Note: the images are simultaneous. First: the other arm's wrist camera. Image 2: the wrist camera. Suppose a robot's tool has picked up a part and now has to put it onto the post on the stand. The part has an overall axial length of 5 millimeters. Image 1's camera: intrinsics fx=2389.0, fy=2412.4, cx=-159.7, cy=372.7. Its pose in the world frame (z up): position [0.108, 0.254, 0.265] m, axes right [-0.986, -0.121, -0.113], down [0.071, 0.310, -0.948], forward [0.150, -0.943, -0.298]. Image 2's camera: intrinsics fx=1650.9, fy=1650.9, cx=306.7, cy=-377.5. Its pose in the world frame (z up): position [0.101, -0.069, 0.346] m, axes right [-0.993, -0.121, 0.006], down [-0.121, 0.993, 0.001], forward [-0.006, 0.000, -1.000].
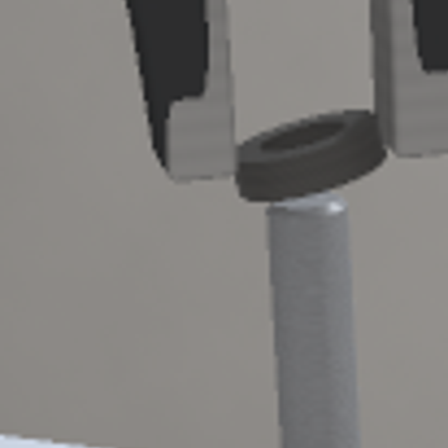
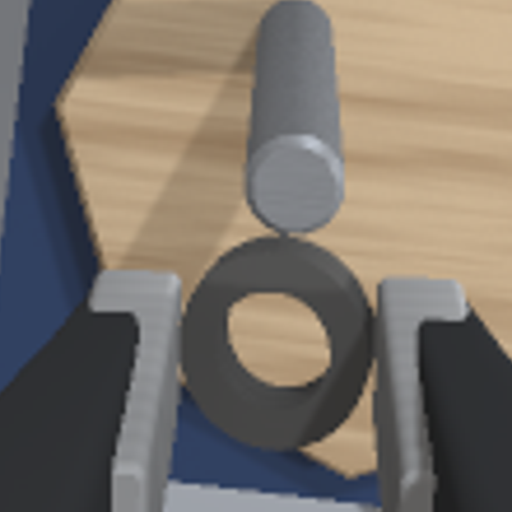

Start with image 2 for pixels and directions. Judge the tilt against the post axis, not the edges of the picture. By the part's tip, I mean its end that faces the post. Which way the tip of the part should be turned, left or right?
It should be turned to the left.
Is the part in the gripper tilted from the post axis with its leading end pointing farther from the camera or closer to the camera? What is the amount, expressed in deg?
1.5° farther
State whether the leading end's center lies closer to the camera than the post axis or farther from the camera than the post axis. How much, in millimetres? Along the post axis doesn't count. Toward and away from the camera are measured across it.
10.6 mm farther
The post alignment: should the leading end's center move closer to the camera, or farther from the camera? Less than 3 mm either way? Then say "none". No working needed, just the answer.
closer
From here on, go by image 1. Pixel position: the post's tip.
(306, 199)
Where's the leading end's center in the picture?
(313, 176)
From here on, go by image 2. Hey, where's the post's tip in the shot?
(294, 188)
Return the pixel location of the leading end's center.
(283, 329)
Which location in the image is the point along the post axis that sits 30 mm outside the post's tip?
(293, 329)
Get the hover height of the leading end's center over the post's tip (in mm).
5.2
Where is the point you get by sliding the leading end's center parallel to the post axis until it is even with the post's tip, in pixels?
(284, 304)
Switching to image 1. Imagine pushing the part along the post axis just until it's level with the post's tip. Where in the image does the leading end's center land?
(315, 222)
